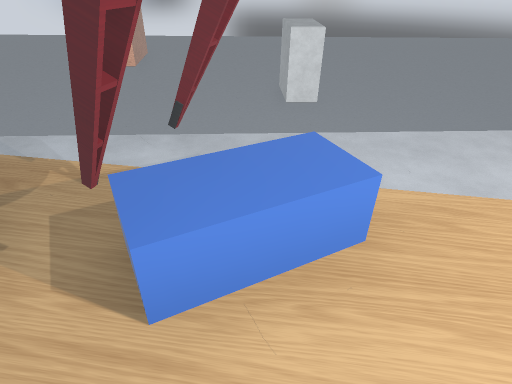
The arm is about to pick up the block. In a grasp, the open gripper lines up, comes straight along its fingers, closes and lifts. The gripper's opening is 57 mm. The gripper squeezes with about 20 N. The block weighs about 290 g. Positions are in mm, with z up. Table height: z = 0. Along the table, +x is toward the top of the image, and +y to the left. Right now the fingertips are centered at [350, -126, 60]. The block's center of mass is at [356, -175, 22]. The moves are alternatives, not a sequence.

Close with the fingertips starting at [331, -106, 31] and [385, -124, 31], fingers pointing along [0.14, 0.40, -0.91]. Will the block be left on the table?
Yes.

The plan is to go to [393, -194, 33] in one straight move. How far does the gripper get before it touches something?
About 49 mm

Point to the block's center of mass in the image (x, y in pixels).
[246, 210]

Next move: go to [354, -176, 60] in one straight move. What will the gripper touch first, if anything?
Nothing

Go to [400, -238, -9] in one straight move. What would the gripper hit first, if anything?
The block
